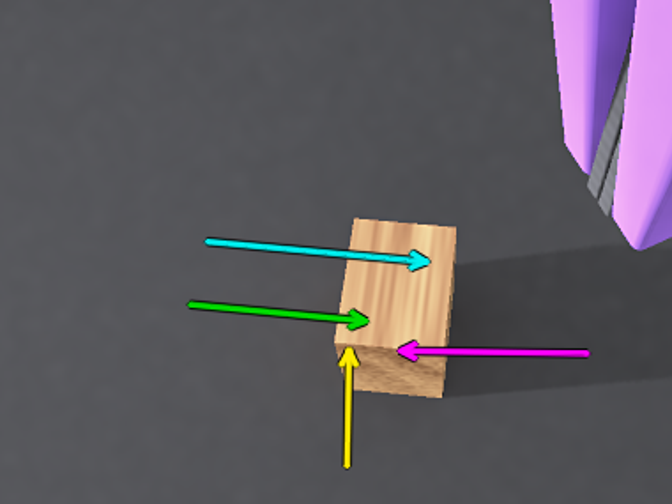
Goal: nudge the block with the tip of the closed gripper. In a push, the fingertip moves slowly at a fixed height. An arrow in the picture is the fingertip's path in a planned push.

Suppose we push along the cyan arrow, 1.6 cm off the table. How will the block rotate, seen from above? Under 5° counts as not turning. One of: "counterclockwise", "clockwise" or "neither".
clockwise

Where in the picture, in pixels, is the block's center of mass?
(399, 311)

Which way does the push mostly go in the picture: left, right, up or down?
right

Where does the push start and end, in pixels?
From (207, 241) to (425, 261)
